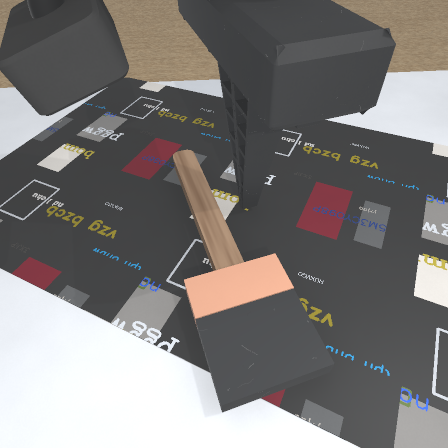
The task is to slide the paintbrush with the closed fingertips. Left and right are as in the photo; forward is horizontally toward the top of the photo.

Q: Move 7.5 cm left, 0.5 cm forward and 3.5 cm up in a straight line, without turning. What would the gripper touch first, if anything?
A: Nothing
